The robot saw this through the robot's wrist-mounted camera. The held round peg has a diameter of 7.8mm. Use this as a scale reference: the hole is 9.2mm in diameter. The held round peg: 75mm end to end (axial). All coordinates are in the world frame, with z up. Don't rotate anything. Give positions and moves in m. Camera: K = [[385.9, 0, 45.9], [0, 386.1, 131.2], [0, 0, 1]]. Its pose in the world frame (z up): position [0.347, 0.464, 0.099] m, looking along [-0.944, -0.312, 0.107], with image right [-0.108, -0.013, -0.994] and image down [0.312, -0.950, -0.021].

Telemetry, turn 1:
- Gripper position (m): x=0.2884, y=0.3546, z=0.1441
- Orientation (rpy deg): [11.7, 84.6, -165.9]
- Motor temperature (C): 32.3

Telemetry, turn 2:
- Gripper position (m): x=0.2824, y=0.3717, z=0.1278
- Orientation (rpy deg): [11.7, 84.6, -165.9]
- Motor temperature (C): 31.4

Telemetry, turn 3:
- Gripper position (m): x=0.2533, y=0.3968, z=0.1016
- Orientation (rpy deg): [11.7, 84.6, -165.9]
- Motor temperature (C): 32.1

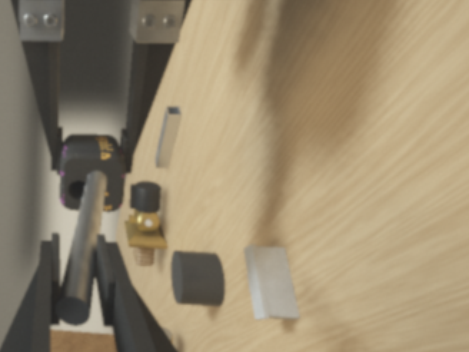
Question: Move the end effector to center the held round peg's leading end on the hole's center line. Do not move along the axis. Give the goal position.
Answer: x=0.2539, y=0.3873, z=0.1090
